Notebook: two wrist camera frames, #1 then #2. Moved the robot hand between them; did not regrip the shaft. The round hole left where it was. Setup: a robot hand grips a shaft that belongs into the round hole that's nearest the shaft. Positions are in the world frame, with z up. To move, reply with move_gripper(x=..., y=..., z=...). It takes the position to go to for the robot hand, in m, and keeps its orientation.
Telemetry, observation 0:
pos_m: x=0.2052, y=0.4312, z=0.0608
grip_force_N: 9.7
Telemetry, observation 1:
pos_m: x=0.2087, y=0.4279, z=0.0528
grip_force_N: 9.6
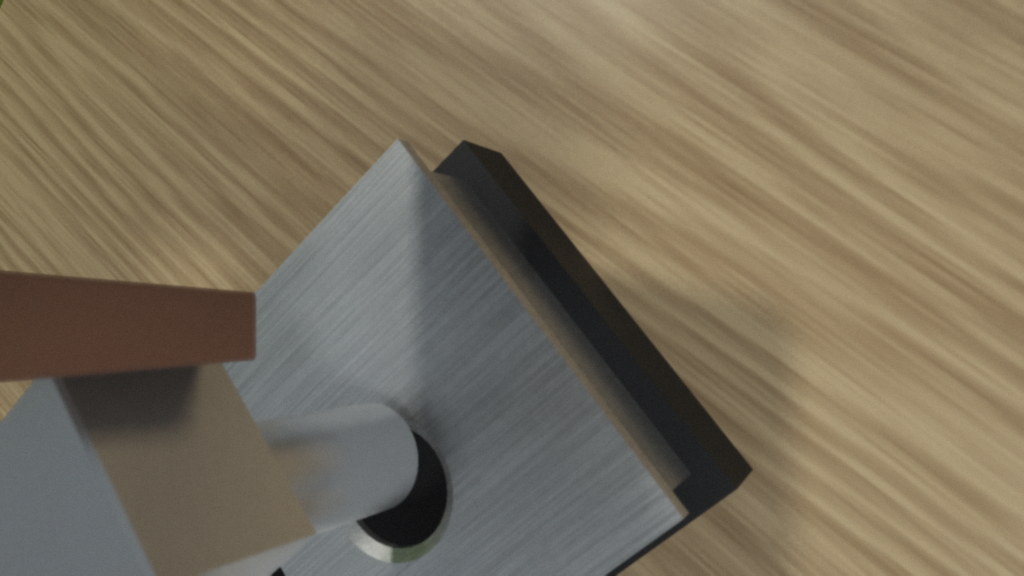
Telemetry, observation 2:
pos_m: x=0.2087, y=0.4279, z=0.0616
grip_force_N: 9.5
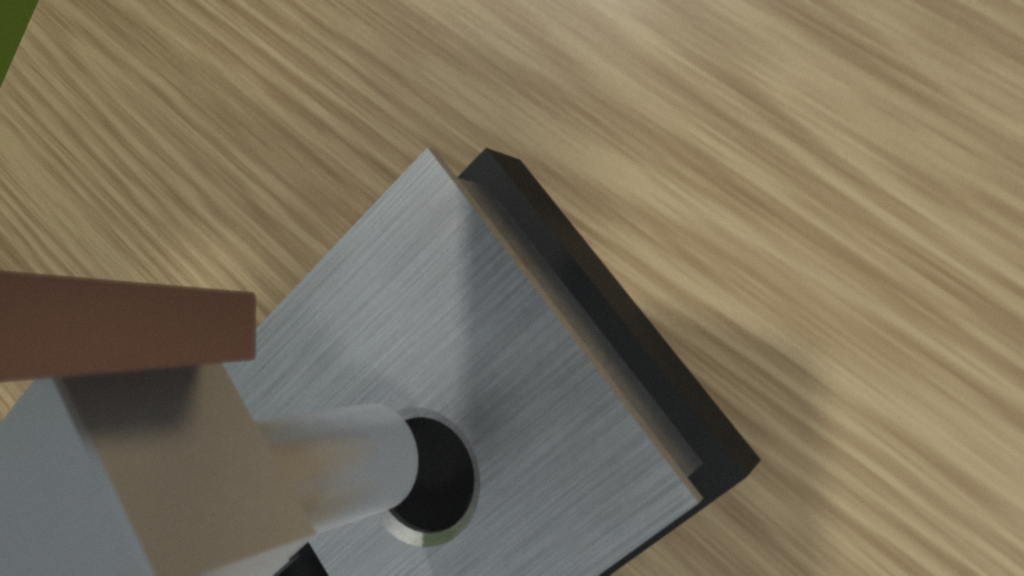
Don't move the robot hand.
move_gripper(x=0.2087, y=0.4279, z=0.0616)

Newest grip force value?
9.5 N
